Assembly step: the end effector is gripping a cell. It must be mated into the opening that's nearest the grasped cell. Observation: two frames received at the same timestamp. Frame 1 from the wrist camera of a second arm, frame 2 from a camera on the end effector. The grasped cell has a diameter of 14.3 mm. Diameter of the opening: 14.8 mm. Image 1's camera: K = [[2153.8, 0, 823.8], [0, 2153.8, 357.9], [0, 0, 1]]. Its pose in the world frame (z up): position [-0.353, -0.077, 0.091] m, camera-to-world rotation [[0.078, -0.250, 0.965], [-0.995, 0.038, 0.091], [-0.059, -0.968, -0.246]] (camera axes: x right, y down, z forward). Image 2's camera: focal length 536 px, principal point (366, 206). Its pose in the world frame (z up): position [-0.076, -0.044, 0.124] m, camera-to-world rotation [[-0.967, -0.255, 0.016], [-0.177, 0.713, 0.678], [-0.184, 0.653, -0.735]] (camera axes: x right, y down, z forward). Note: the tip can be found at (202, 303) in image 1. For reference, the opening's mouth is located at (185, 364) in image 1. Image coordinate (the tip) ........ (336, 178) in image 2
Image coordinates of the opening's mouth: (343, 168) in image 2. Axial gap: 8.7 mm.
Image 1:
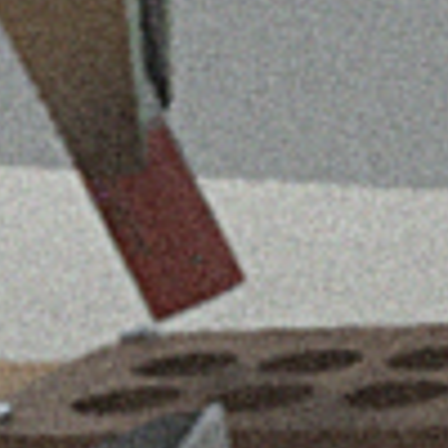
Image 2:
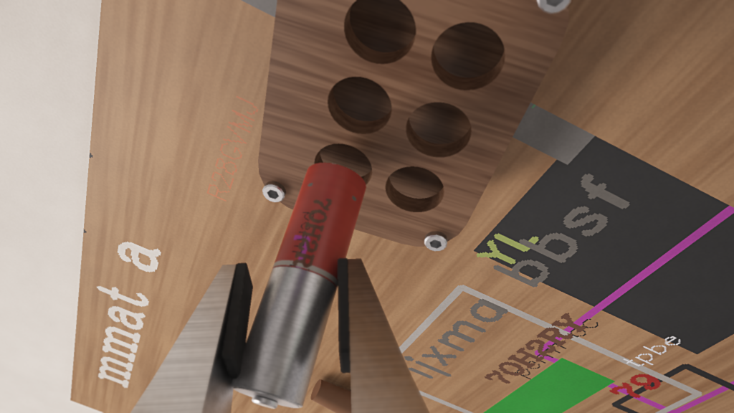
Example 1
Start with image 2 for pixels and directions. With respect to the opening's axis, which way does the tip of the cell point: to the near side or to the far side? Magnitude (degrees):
Near side, 21°

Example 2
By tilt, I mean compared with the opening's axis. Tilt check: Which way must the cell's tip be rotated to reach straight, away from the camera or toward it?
The tip must be rotated 21° away from the camera.

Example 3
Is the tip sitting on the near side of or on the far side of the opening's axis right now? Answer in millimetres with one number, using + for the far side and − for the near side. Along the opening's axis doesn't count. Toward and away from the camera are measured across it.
-4

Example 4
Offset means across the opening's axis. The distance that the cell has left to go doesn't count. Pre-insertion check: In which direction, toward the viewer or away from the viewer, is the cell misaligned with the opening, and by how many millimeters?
Toward the viewer, 4 mm
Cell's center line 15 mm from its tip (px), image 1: (152, 206)
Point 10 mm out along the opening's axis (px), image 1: (176, 295)
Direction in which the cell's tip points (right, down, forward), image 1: [0.40, 0.89, 0.19]
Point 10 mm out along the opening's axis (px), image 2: (333, 193)
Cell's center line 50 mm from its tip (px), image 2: (266, 398)
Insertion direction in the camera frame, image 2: [0.18, -0.65, 0.73]
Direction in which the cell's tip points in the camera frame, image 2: [0.24, -0.86, 0.45]
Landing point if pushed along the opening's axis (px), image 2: (344, 157)
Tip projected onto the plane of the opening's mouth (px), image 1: (210, 363)

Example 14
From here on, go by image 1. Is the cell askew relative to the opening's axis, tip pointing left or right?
Right

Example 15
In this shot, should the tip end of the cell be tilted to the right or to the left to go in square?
It should be tilted to the left.
